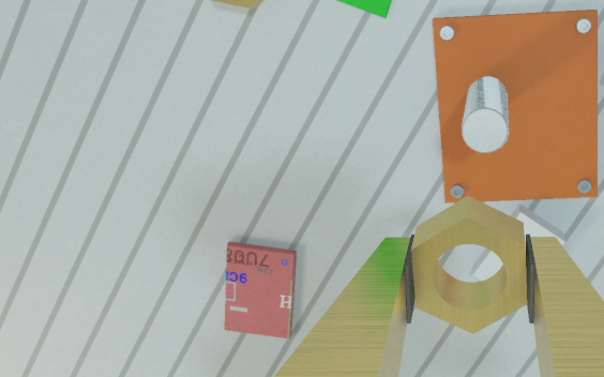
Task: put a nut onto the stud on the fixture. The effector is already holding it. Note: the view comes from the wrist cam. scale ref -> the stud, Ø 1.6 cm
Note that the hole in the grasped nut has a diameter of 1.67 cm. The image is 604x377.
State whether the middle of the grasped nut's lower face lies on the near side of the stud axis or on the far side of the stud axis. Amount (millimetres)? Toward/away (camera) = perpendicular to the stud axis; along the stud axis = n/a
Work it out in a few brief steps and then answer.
Leading end at x=471, y=251, stud at x=485, y=130
Gap along the axis ≈ 72.3 mm
Pushed straight on, it lands at x=478, y=165
Its miss has a component of 35.2 px to the far side
Scale that way ≈ 2.91 px/mm
Offset = 35.2 / 2.91 = 12.1 mm
Final answer: 12.1 mm to the far side
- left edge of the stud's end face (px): x=463, y=129
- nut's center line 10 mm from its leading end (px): x=470, y=270
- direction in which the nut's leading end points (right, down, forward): [0.03, -0.36, 0.93]
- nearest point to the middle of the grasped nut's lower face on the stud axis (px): x=480, y=205
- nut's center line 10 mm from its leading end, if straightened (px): x=470, y=269
